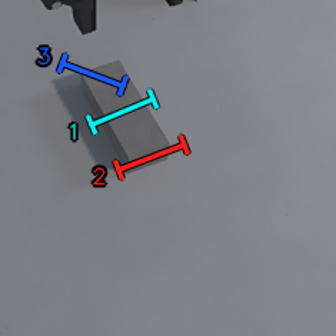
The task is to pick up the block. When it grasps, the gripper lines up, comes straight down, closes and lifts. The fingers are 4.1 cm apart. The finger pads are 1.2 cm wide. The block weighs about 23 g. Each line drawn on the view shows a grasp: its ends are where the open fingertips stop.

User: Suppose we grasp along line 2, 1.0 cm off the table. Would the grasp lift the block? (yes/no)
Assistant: yes
